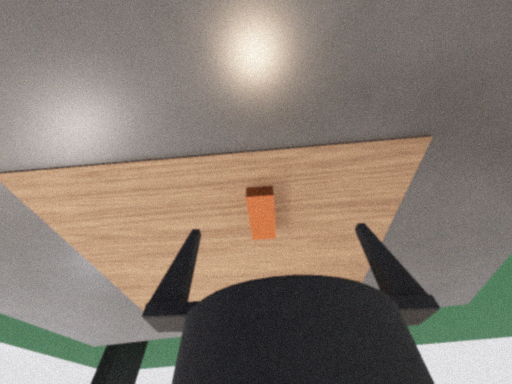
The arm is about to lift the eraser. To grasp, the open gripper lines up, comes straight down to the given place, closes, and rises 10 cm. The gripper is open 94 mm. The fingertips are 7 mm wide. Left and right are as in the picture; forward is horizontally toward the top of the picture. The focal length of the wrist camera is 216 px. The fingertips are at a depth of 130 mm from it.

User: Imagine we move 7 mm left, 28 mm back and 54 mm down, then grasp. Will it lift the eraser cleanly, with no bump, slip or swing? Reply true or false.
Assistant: true

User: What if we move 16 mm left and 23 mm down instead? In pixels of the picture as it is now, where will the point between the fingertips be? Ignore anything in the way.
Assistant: (251, 202)
